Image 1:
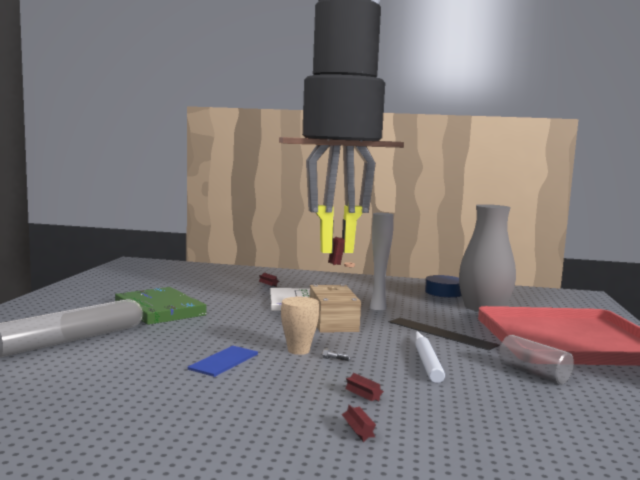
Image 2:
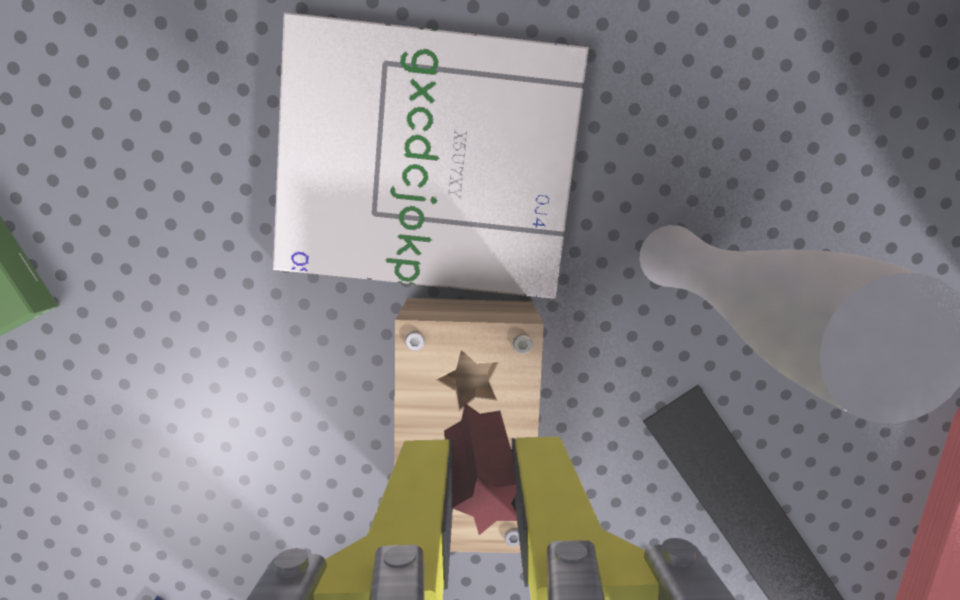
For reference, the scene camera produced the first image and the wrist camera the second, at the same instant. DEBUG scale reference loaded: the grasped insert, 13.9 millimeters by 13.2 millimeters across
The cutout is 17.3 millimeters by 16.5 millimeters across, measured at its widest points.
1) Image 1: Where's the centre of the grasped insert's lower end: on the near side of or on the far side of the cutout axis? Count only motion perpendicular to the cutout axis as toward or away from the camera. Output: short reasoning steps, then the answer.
Image 1: tip at (334, 263), cutout at (331, 288)
Image 2: tip at (475, 428), cutout at (470, 380)
Let g be the gap along the axis, d the offset away from image 1's camera, and s the offset to the right in image 1
s ≈ 1.8 mm
In image 1 it looks 26.7 mm out along the axis: 0.97 g + 0.24 d = 26.7
In image 2 it looks 11.0 mm out along the axis: 0.32 g - 0.93 d + 0.2 s = 11.0
Solving: g = 28.0 mm, d = -1.8 mm
Answer: near side
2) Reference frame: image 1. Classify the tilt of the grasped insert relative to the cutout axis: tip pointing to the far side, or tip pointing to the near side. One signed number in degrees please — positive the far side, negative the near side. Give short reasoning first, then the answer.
If it were straight, the grasped insert would be seen about 78° from end-on
It's seen about 71° from end-on
Its back end leans 78 - 71 = 7° to the near side, so its tip points to the far side
Answer: 7
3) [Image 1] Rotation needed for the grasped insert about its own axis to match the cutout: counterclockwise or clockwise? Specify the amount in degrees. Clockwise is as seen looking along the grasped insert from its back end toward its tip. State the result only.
clockwise, 3°
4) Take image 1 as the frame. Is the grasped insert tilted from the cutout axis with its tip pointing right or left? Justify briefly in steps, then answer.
Tip at (334, 263)
20 mm back along its center line: (337, 245)
If it were straight, that would be at (335, 244)
The difference has a component of 2.6 px right
At about 0.96 px/mm, that's 2.6 / 0.96 = 2.7 mm
Its back end leans asin(2.7 / 20) = 8° that way, so its tip points left
Answer: left
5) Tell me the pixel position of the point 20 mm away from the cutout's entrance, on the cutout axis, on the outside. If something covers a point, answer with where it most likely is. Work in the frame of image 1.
(332, 270)
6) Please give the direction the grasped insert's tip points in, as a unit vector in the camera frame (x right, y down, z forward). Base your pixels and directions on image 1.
[-0.17, 0.94, 0.29]
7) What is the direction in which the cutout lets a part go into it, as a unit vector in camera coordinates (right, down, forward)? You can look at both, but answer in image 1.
[-0.04, 0.99, 0.17]
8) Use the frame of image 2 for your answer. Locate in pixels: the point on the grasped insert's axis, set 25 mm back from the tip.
(488, 496)
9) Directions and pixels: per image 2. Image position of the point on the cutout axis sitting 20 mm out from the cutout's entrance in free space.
(469, 406)
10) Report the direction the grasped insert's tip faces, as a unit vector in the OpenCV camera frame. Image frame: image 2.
[-0.11, -0.34, 0.93]
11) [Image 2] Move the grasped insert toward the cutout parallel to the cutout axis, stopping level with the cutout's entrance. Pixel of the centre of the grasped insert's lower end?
(475, 387)
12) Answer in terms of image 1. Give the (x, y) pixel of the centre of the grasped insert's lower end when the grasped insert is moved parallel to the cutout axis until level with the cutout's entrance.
(333, 289)
